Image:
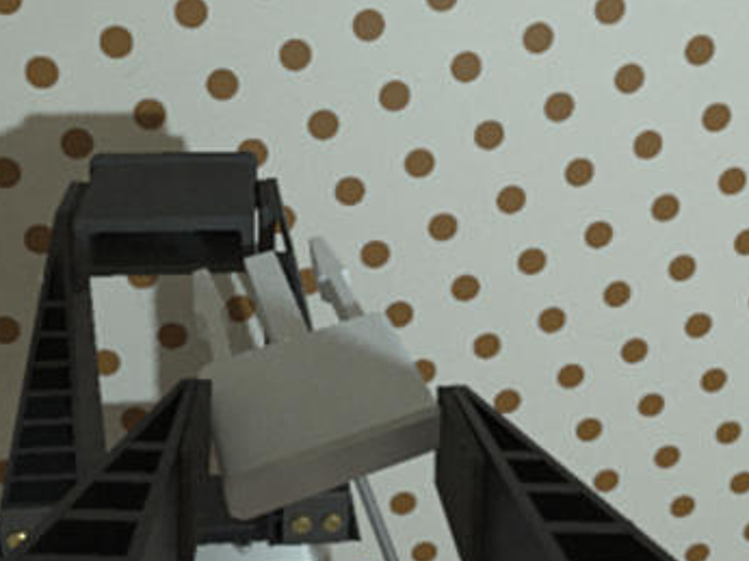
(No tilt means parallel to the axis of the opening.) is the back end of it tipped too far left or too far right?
right

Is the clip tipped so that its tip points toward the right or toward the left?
Its tip points toward the left.

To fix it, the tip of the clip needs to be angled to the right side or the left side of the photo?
It needs to be angled to the right side.

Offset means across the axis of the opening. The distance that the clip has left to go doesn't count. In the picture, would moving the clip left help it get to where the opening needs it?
Yes

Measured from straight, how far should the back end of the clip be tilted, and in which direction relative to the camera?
4°, toward the camera

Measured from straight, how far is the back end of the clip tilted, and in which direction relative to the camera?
4°, away from the camera

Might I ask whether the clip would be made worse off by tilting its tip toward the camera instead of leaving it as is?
Yes

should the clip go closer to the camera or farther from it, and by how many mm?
closer to the camera, 0.9 mm

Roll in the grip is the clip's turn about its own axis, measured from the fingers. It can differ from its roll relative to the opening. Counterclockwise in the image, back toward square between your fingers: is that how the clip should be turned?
No

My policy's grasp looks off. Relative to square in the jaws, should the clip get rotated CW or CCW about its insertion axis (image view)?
CW

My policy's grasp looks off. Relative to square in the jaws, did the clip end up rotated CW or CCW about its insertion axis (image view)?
CCW

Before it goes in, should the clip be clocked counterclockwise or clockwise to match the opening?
clockwise
